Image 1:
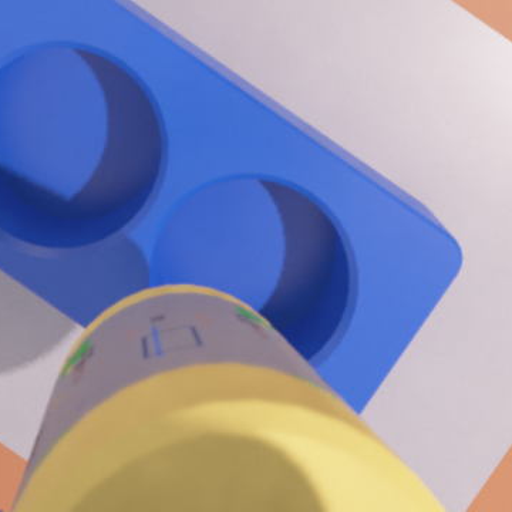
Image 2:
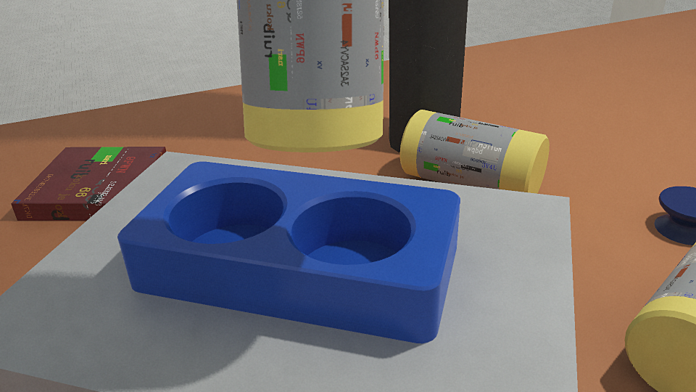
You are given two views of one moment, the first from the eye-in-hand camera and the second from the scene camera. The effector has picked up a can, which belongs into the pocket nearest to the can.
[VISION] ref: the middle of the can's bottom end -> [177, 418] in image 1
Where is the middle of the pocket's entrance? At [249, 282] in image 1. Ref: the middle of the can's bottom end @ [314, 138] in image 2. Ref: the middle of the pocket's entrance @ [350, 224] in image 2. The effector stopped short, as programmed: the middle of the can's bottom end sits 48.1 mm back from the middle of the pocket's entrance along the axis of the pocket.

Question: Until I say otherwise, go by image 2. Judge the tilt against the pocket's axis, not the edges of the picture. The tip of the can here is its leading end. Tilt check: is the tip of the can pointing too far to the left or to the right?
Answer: left
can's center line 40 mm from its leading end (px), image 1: [193, 490]
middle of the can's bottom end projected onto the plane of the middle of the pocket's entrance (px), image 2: [321, 244]
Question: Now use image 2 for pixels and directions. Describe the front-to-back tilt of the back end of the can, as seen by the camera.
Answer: Leaning away from the camera
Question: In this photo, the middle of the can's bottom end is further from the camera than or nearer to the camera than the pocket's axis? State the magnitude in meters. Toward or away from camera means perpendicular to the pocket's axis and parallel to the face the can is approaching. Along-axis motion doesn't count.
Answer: nearer, 0.0132 m
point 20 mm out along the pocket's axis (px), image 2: [349, 184]
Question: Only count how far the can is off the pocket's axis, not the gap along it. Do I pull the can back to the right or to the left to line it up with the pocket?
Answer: right
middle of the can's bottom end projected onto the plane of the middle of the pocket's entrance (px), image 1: [186, 317]
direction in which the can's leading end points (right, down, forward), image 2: [0.01, 0.96, 0.28]
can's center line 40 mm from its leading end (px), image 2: [311, 26]
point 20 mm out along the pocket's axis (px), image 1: [252, 314]
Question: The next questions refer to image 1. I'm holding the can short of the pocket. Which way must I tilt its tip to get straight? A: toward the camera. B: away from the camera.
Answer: A
